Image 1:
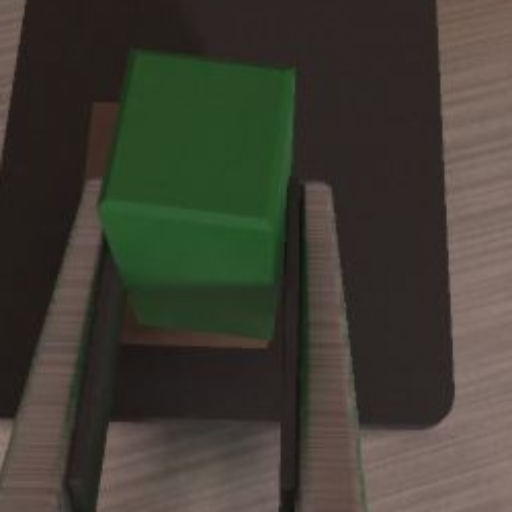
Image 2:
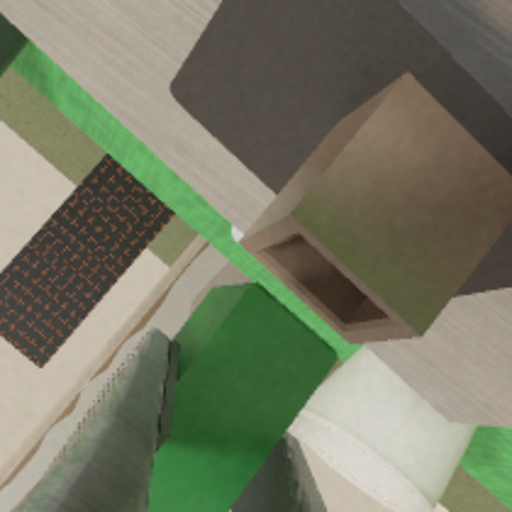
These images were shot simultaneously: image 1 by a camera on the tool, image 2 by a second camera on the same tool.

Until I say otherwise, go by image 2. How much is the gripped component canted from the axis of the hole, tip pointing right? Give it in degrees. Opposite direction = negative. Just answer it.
-2
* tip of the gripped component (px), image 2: (276, 316)
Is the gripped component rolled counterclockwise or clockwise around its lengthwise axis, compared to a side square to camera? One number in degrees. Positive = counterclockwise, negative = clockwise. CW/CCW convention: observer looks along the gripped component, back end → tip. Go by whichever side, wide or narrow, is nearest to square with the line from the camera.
-18
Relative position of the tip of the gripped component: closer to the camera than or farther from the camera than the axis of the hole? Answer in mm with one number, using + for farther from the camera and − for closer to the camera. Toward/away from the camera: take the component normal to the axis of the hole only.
-12.9
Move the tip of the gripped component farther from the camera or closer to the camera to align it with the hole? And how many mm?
12.9 mm farther
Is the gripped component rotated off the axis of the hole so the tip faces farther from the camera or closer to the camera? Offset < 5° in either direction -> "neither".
neither
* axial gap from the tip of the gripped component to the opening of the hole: 11.7 mm
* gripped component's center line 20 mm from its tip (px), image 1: (209, 212)
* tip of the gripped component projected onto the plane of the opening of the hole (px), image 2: (328, 252)
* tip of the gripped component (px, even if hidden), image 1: (216, 266)
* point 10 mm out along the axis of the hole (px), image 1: (179, 171)
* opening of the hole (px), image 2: (323, 286)
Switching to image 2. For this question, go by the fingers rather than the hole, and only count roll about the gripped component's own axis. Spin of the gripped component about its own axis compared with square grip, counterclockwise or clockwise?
clockwise
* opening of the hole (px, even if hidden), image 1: (181, 197)
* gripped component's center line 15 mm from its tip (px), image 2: (211, 404)
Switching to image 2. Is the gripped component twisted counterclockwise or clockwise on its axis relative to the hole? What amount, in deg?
6° clockwise
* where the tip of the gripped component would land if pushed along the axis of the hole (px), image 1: (215, 292)
